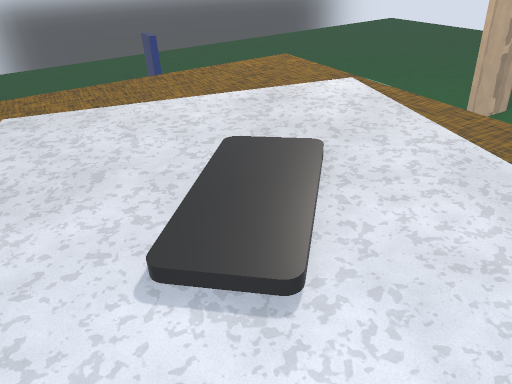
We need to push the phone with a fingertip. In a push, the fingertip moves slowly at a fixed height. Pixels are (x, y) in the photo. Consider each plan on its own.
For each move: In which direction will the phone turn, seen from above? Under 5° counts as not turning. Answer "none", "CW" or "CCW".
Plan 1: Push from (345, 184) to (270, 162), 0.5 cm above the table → CCW
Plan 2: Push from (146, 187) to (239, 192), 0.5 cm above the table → none
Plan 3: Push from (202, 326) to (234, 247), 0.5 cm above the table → none
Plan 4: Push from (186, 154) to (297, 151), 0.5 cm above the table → CW
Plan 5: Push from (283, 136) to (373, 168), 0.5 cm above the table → CW
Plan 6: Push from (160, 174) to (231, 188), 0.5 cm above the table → none
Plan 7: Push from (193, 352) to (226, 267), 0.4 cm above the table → none
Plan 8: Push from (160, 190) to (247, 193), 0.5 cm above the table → none
